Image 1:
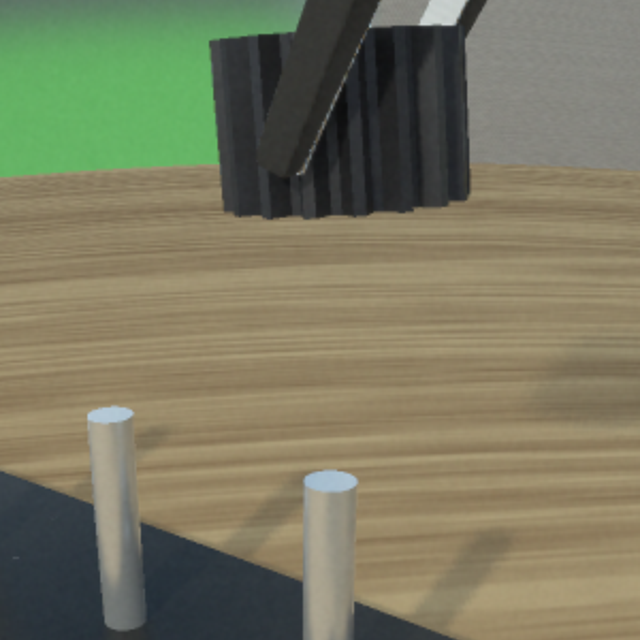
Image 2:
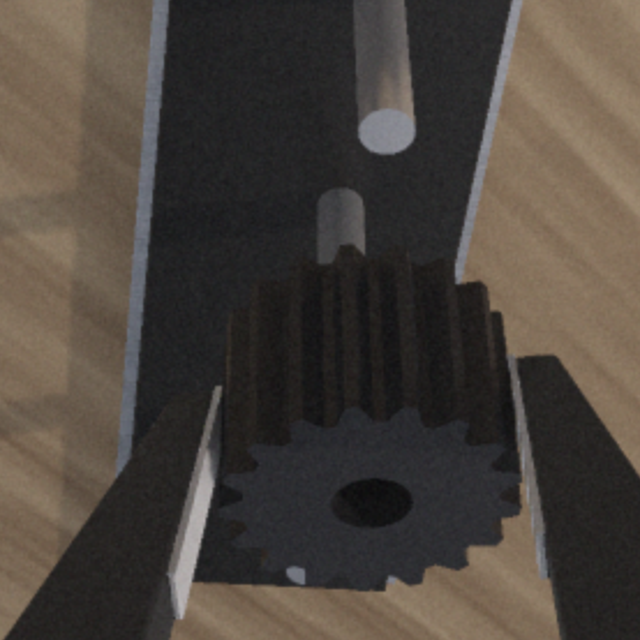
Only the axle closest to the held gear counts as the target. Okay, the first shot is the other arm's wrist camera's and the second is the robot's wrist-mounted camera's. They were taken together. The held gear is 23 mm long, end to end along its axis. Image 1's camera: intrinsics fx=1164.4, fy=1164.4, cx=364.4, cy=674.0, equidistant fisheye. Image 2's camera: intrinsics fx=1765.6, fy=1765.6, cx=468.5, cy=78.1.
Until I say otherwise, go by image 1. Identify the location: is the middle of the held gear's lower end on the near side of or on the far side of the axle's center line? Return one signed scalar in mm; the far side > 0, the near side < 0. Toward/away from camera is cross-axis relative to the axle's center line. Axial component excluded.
3.8
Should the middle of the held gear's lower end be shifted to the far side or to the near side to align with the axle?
near side
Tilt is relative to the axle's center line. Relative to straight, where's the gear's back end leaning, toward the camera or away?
It's leaning away from the camera.
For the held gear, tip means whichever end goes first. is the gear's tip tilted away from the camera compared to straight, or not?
no
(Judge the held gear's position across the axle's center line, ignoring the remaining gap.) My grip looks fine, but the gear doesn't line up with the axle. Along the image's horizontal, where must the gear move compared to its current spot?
To the left of it.
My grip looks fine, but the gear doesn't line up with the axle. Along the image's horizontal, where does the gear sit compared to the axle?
To the right of it.
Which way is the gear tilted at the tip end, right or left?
Right
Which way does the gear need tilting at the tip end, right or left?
Left
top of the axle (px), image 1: [330, 481]
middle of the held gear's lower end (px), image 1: [346, 200]
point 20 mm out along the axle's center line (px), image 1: [333, 344]
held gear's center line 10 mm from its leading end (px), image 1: [342, 125]
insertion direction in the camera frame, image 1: [-0.03, 0.84, 0.55]
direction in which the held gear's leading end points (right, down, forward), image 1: [0.05, 0.86, 0.51]
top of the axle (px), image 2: [387, 131]
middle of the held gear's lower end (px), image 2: [365, 340]
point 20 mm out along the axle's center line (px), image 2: [393, 228]
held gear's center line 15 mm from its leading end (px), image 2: [369, 445]
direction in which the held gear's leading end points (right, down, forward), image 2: [-0.08, -0.65, 0.76]
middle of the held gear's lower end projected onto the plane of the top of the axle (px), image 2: [357, 136]
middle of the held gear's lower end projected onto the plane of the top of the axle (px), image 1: [340, 470]
